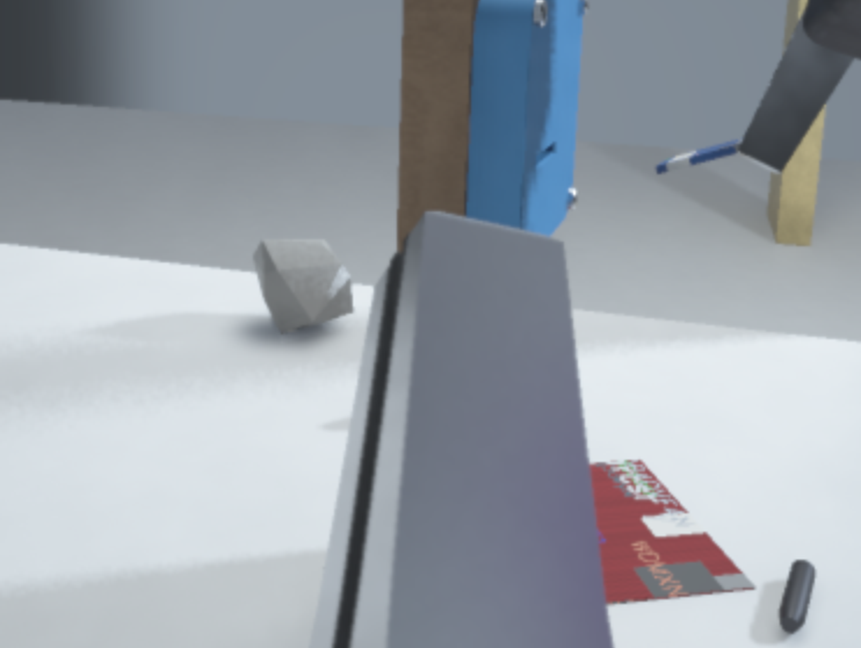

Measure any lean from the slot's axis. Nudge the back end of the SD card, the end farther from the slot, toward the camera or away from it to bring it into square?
Away from it
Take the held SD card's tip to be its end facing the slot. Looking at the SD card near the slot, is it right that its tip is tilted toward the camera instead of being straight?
No
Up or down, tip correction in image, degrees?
Up 21°
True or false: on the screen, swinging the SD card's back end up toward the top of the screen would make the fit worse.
True
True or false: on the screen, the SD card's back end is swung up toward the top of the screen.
True
